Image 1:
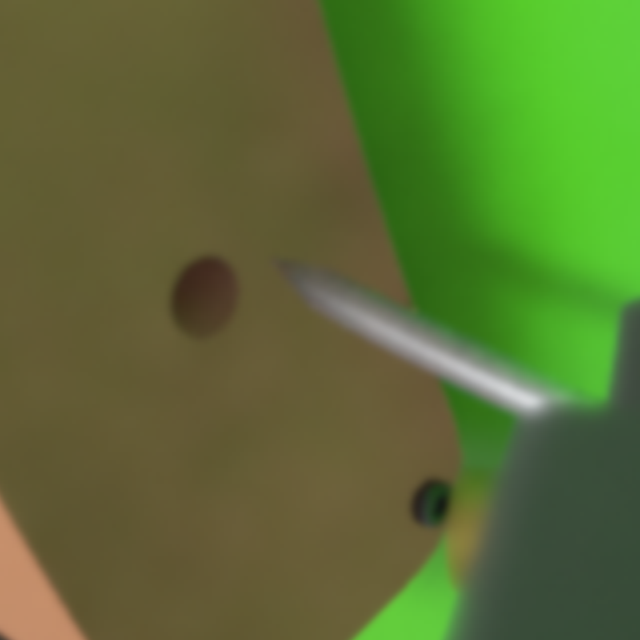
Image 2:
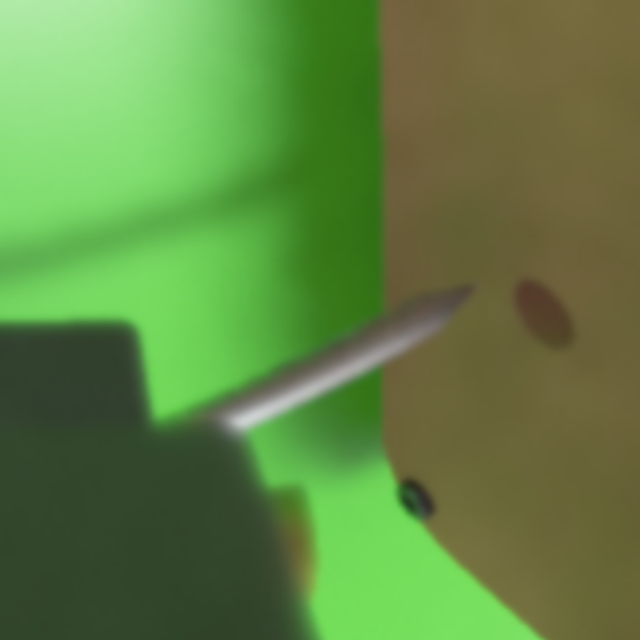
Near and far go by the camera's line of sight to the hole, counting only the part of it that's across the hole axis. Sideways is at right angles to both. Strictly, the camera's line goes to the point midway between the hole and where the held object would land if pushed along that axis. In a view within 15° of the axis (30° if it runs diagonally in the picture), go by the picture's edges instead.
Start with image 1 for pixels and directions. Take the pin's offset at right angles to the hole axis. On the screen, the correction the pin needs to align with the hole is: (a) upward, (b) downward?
(b) downward

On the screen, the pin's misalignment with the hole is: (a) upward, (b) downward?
(a) upward

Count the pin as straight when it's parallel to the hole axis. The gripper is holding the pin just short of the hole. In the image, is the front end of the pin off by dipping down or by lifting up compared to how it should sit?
up

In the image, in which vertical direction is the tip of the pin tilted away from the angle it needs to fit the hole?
Up

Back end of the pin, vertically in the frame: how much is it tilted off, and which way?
9°, down

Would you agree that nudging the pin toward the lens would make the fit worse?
No
